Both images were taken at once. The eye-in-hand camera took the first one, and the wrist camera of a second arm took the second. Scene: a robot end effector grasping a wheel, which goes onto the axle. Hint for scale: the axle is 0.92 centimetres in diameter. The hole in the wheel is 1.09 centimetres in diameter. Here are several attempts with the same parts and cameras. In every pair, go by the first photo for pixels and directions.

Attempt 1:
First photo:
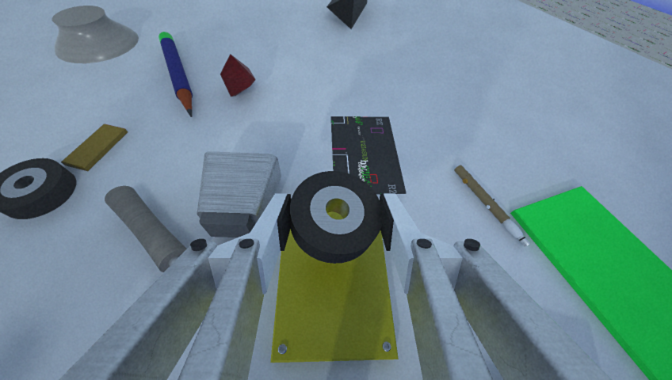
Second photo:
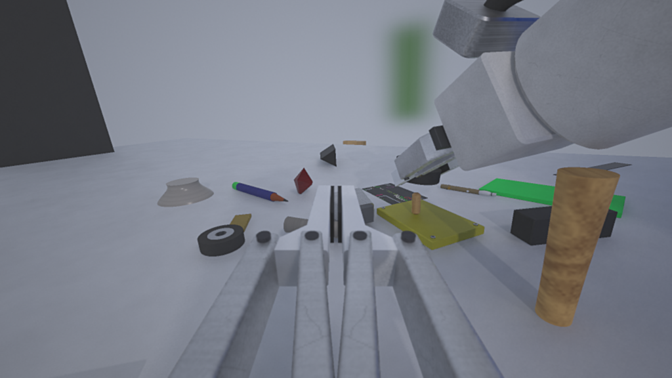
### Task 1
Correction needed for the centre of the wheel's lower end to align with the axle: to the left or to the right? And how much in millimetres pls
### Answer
2.8 mm left
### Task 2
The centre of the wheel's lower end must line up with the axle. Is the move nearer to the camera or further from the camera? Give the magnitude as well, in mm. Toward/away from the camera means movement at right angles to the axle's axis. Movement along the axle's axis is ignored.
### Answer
1.6 mm nearer
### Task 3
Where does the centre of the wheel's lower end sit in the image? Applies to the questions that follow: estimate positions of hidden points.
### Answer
[333, 221]
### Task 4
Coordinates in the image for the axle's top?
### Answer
[326, 236]
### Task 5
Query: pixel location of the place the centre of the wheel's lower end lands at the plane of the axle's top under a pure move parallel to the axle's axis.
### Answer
[332, 233]

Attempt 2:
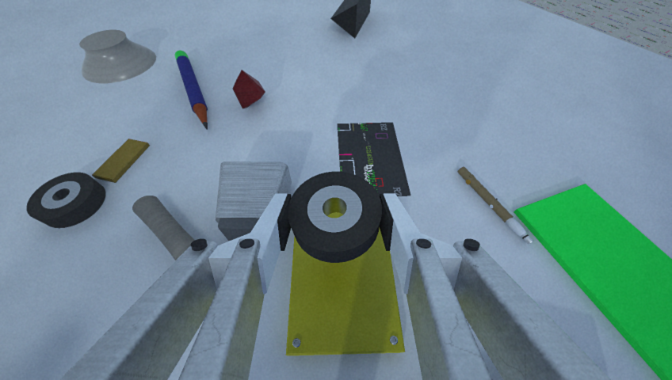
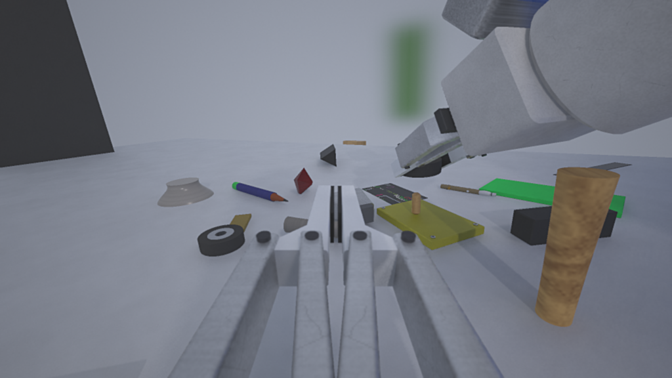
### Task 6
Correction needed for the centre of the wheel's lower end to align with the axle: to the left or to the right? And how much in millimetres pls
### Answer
0.6 mm left
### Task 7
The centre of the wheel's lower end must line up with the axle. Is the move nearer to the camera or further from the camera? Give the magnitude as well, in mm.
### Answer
2.7 mm further
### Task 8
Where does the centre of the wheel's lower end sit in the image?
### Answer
[336, 221]
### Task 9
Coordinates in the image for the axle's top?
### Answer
[334, 237]
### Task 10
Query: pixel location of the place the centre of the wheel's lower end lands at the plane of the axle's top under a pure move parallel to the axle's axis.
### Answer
[335, 241]

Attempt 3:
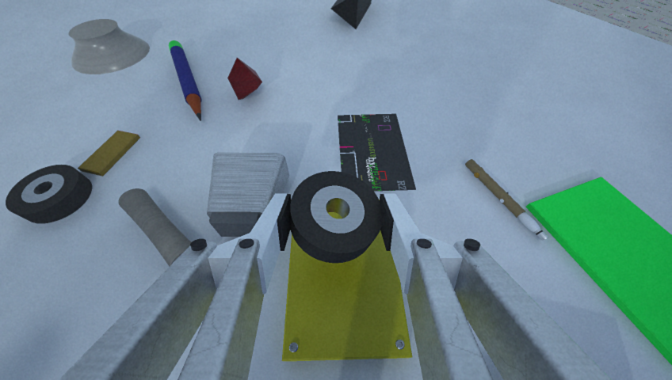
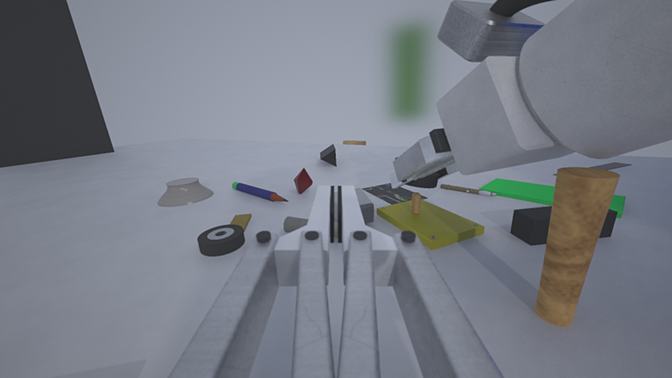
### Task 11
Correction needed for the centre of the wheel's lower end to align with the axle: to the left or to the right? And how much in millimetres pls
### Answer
1.4 mm right
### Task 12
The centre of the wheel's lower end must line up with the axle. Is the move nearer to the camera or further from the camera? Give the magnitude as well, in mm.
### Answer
0.3 mm nearer
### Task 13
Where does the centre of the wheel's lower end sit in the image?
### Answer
[332, 221]
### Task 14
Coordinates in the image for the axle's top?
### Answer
[335, 232]
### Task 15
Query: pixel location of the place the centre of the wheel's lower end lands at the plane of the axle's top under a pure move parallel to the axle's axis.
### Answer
[332, 231]
